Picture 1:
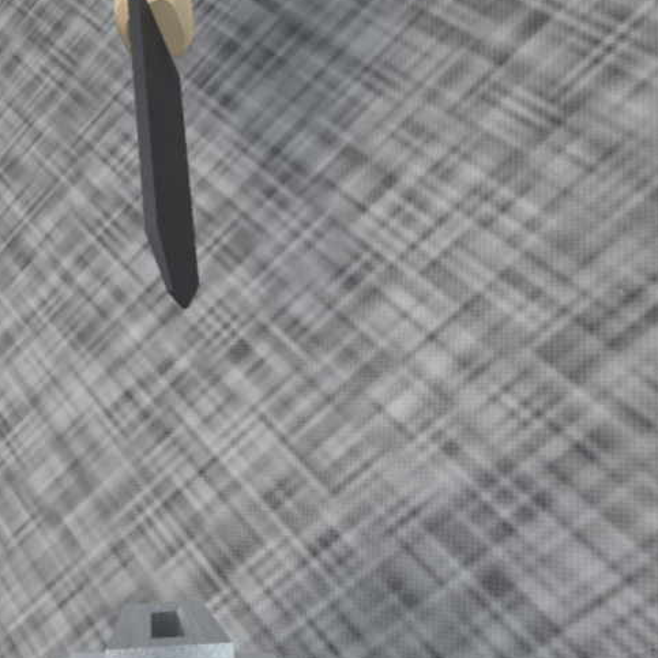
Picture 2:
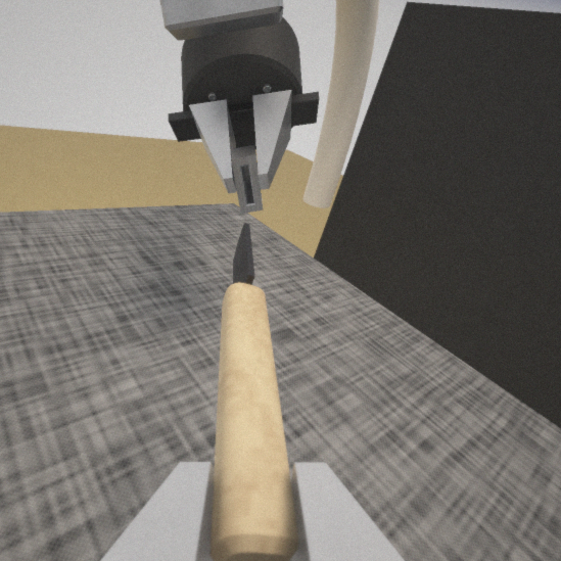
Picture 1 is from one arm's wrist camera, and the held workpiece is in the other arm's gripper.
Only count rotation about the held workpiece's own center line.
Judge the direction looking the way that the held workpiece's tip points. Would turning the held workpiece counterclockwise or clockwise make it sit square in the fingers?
counterclockwise
